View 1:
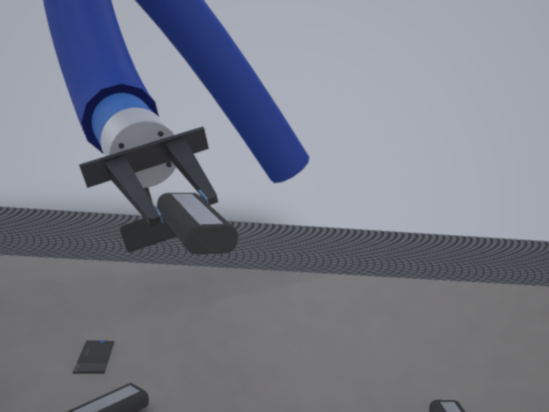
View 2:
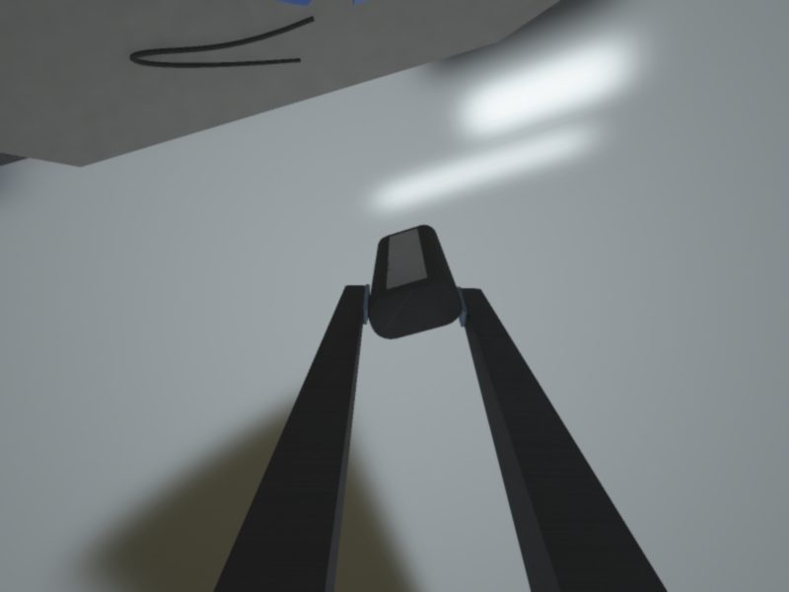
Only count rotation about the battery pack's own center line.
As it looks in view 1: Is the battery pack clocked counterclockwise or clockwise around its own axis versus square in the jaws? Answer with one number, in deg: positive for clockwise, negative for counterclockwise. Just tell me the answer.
19
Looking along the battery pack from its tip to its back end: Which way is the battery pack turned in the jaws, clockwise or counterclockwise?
clockwise
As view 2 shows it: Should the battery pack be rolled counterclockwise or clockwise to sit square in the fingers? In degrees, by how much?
clockwise, 19 degrees
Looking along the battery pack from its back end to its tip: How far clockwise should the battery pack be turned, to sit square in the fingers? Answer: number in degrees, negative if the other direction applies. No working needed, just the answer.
19
